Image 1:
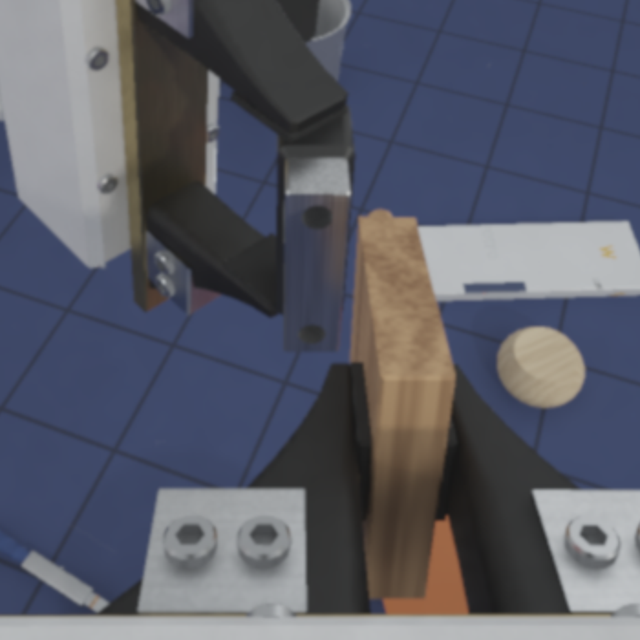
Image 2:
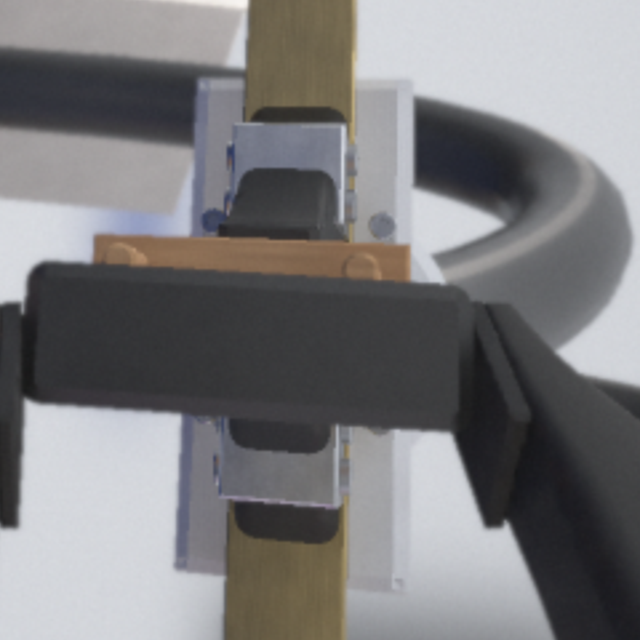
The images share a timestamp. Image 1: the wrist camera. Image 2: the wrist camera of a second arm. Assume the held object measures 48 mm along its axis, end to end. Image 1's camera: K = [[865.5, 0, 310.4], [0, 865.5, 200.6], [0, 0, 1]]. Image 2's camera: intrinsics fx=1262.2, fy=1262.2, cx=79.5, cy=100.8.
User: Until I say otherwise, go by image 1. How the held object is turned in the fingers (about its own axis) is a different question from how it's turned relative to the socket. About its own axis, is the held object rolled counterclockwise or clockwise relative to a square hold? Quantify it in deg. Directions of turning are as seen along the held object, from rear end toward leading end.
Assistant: 0°

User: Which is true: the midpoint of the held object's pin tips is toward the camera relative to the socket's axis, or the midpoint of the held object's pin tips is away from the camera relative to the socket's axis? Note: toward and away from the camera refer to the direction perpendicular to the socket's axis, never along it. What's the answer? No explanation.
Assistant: away

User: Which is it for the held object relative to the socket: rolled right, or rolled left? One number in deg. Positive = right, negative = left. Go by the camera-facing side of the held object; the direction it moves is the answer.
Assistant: 0

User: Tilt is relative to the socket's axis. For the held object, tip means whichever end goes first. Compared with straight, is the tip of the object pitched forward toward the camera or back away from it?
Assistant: The tip is pitched back away from the camera.

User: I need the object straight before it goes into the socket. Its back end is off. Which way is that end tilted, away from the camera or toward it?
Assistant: Toward the camera.

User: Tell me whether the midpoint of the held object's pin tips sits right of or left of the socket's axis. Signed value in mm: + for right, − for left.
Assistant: 10.6

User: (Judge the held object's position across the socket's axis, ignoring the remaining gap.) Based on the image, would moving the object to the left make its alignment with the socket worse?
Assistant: No

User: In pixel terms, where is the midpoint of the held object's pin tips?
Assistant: (374, 290)

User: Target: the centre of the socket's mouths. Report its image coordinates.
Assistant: (314, 279)

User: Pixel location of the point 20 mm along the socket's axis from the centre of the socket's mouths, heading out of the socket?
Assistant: (318, 364)

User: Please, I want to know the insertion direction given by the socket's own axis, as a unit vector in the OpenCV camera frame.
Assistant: [-0.03, -0.63, 0.78]

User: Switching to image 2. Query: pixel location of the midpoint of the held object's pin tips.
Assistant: (236, 265)

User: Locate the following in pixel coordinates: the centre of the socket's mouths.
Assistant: (231, 353)

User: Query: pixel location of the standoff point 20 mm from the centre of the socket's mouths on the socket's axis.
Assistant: (224, 358)

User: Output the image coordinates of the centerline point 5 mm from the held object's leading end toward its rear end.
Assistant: (241, 269)

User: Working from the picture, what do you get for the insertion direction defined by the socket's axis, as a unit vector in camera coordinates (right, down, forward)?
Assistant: [-0.07, -0.23, -0.97]

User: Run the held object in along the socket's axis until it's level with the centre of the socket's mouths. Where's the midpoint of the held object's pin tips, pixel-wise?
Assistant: (237, 262)

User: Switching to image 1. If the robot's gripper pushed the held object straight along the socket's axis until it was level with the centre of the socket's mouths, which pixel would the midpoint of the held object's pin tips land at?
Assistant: (372, 278)

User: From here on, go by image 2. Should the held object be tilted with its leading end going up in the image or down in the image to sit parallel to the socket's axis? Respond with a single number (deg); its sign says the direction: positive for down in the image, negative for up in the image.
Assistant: 1
